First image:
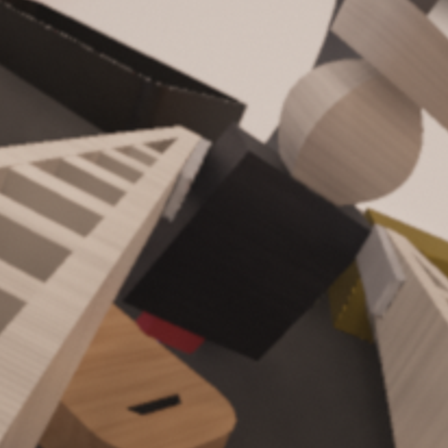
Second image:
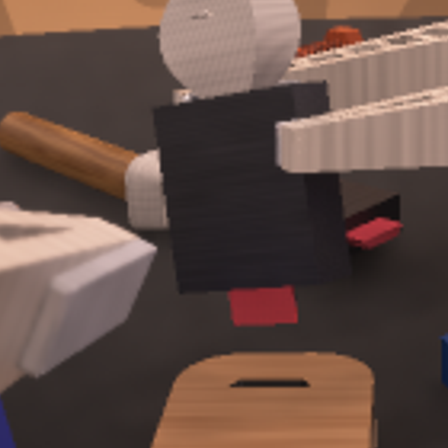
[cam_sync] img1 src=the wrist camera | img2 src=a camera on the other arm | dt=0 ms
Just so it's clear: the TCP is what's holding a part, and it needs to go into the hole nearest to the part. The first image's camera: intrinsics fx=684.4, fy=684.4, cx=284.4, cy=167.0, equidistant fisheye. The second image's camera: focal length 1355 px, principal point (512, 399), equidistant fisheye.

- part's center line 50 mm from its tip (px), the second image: (230, 38)
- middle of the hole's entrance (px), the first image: (157, 405)
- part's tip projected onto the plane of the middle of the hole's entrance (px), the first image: (143, 396)
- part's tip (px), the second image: (269, 323)
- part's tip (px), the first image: (166, 340)
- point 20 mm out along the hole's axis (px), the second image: (263, 281)
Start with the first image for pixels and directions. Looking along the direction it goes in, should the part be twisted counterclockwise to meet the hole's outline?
Yes.
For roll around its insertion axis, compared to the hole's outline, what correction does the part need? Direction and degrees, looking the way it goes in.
Counterclockwise 30°
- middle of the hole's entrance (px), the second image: (270, 382)
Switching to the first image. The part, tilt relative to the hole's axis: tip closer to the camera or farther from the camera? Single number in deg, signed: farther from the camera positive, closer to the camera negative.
3
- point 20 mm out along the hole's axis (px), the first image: (193, 319)
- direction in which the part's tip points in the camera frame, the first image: [-0.64, 0.74, 0.20]
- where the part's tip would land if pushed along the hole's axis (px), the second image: (273, 390)
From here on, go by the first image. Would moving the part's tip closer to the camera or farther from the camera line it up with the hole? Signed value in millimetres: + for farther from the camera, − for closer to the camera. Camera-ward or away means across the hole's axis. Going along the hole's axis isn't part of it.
-1
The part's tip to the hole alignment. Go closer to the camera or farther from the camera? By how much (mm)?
closer, 1 mm
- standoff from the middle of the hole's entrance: 13 mm
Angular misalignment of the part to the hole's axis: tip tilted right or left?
left
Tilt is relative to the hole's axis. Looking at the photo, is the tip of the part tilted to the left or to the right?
To the left.
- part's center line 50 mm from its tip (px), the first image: (346, 137)
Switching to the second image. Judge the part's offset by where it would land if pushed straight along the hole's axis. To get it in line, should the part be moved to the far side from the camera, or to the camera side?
To the far side from the camera, 3 mm.
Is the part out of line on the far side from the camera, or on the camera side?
On the camera side, 3 mm.
